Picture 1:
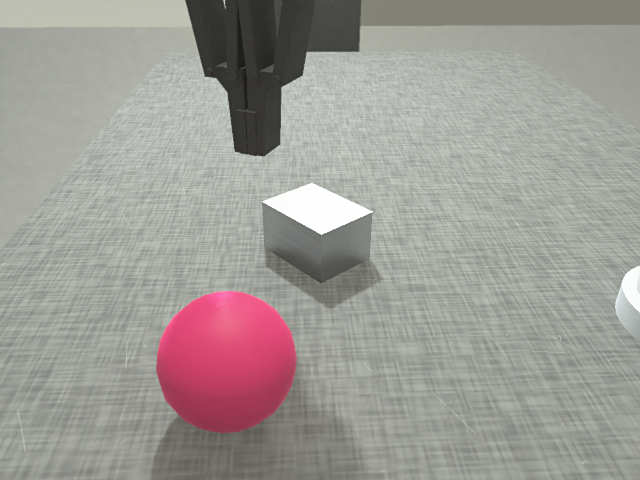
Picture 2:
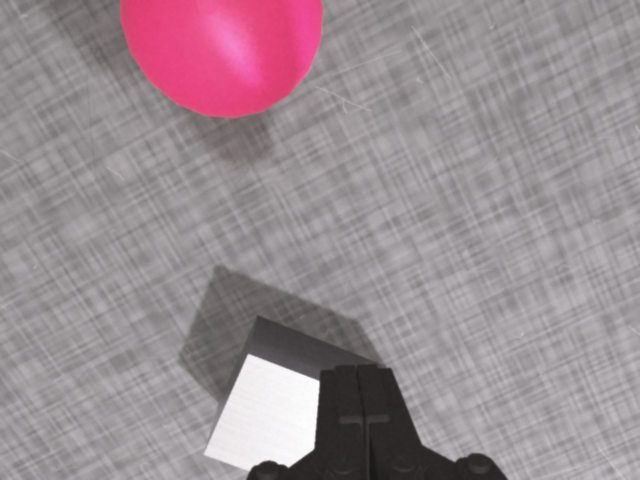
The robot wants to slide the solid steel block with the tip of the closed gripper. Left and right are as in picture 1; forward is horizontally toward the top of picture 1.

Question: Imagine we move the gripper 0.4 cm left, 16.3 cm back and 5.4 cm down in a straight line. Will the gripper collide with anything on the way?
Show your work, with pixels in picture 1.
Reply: Path of the gripper's tip: [257, 147] to [216, 420]
Height above the table: 9.7 cm to 4.3 cm
After 10.2 cm, a finger hits the ball at [230, 297].
Answer: Yes.
